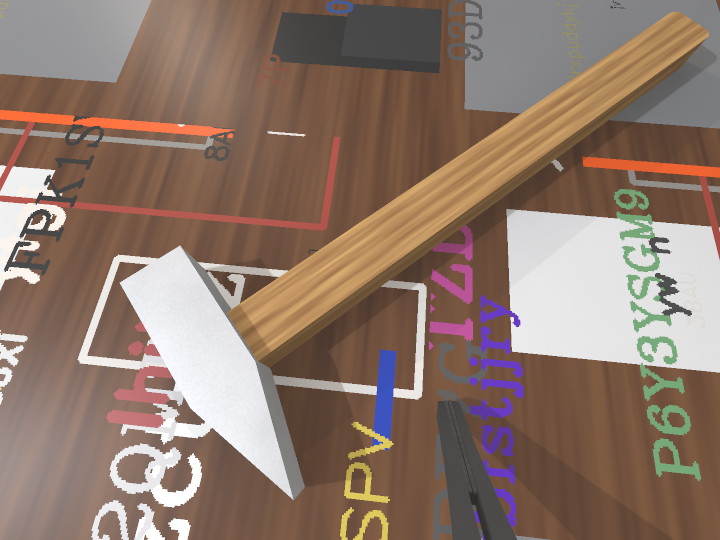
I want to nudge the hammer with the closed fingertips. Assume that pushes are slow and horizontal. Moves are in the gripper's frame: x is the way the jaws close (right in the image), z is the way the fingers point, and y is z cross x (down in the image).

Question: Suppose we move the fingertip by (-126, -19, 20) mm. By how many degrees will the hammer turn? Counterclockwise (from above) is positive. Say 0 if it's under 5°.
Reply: -50

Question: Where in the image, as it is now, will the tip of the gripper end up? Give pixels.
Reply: (102, 328)

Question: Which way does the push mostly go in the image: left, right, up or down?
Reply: left

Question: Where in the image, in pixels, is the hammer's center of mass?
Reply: (266, 318)

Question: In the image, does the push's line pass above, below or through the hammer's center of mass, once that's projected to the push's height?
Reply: Below it
